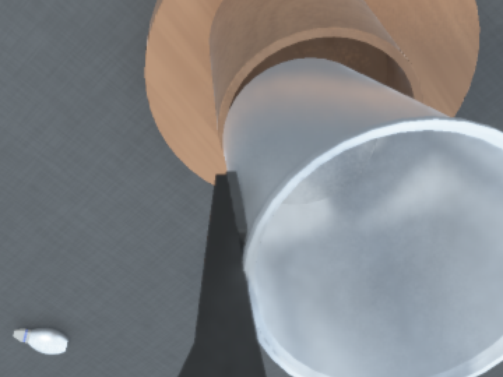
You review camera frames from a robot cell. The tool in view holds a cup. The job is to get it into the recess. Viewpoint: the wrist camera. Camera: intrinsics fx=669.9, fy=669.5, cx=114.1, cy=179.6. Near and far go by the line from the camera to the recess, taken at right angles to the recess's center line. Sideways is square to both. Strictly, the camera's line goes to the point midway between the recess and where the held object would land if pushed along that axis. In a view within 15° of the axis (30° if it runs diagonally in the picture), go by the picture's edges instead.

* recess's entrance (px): (318, 124)
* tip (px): (301, 135)
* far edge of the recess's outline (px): (342, 194)
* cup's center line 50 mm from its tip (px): (359, 213)
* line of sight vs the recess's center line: 30 degrees
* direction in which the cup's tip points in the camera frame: [0.00, -0.40, 0.92]
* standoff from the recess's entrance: 4.1 mm
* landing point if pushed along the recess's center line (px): (299, 128)

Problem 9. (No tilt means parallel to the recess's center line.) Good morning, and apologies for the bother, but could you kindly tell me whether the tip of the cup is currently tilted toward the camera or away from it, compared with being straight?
Away

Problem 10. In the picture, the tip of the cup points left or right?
left

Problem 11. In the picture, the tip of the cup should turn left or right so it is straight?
right
